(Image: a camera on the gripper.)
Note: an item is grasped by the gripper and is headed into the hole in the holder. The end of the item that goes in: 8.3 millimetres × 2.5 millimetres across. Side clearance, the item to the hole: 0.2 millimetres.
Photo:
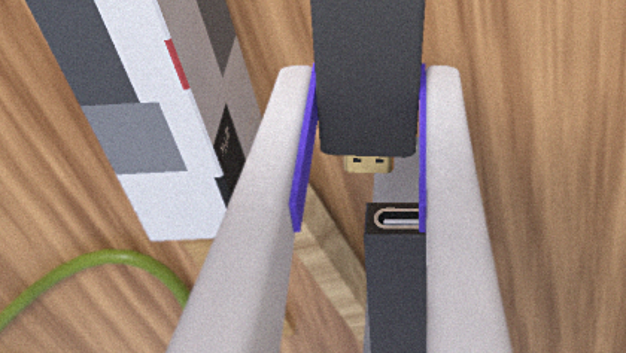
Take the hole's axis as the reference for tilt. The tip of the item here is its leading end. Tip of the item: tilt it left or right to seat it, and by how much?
Right by 2°
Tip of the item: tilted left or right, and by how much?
Left by 2°
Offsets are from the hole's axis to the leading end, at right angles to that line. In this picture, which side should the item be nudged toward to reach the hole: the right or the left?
It should be nudged toward the right.
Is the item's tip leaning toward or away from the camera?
It's leaning away from the camera.
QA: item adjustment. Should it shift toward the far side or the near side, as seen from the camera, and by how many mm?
Near side, 4 mm
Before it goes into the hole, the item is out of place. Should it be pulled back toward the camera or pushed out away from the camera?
Pulled back
